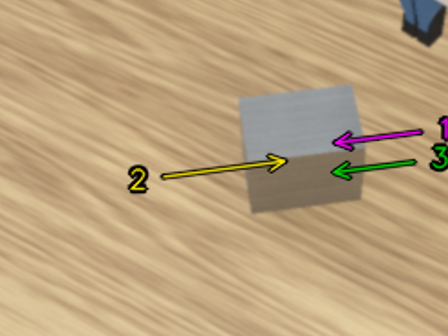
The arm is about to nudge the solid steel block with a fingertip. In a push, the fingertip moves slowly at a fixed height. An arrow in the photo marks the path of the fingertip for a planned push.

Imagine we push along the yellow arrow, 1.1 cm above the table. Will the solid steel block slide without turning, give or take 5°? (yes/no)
yes
